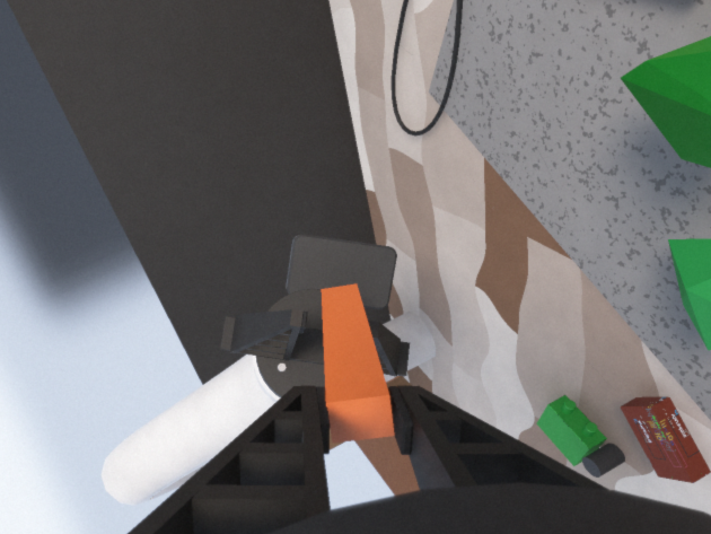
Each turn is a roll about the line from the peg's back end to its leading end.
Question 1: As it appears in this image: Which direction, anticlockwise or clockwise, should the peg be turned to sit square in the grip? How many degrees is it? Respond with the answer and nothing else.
9.3° clockwise
